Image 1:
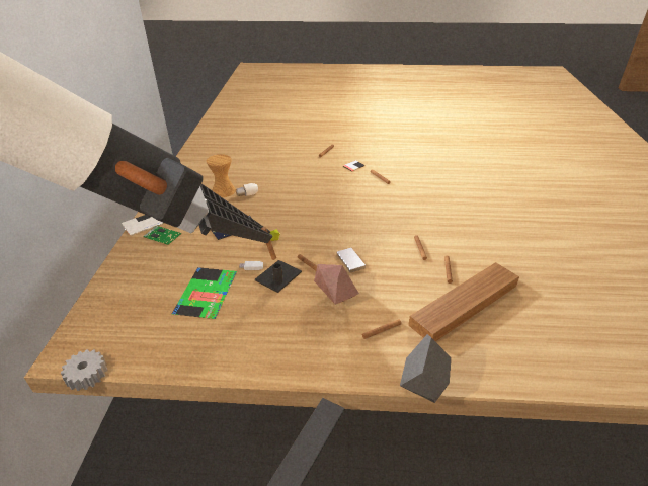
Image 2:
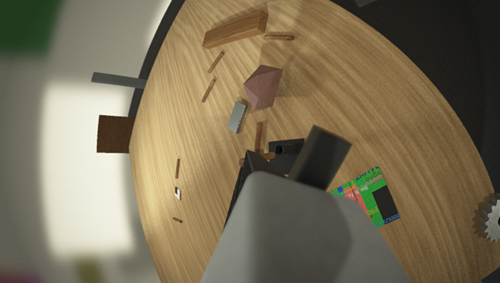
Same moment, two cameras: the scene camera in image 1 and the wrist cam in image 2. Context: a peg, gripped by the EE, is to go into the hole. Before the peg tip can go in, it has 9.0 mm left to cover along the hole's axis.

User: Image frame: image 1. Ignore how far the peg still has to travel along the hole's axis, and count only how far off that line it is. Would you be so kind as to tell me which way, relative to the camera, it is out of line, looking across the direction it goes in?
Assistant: Away from the camera
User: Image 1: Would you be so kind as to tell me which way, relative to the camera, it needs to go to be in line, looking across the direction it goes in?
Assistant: Toward the camera
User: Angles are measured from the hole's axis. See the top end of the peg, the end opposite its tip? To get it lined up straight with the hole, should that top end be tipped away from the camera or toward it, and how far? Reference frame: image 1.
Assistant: Away from the camera, 3 degrees.
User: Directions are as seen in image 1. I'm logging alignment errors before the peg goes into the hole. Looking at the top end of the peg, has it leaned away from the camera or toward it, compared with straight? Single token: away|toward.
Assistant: toward
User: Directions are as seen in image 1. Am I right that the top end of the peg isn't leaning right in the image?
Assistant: Yes
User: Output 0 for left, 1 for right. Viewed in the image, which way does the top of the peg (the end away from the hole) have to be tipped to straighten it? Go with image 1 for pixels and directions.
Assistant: 1
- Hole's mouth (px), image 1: [277, 265]
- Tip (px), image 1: [274, 258]
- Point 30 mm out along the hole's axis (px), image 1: [275, 246]
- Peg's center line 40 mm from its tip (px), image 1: [265, 233]
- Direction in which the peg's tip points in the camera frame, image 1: [0.19, 0.74, 0.65]
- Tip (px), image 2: [272, 155]
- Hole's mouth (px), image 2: [278, 149]
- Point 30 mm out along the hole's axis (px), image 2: [258, 149]
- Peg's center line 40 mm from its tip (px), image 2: [248, 161]
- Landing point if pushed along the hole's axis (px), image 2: [277, 154]
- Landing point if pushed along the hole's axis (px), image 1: [274, 263]
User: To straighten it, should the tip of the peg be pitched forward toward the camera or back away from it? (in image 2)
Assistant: The tip should be pitched forward toward the camera.
